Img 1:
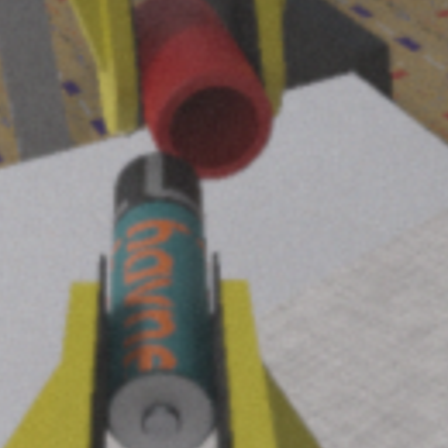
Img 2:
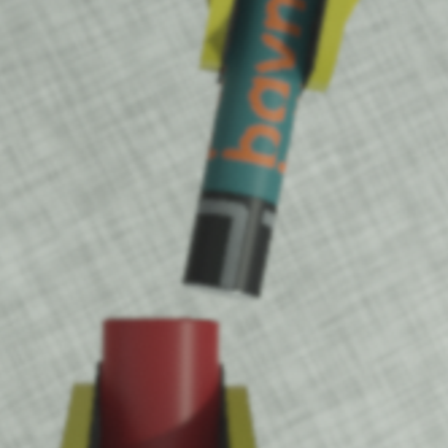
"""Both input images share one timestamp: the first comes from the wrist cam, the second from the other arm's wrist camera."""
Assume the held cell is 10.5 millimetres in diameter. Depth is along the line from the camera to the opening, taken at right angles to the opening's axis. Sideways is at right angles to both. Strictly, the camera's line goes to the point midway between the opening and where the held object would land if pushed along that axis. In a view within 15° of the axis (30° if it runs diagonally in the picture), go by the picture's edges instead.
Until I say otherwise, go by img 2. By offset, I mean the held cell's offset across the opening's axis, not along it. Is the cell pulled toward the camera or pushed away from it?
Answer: pushed
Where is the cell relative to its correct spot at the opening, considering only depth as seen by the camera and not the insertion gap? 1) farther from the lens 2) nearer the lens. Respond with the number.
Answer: 1
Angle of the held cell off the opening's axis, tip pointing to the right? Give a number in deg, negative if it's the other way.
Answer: -10
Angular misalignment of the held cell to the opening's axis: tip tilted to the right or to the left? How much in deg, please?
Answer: left, 10 degrees
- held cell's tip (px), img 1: (158, 189)
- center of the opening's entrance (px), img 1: (214, 127)
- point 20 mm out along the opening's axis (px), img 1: (255, 206)
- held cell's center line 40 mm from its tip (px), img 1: (160, 390)
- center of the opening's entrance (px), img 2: (161, 319)
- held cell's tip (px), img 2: (220, 293)
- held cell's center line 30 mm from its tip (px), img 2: (264, 70)
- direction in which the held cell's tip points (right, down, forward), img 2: [-0.20, 0.98, -0.08]
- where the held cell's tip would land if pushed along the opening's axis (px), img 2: (219, 322)
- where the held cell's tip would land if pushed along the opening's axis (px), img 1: (152, 175)
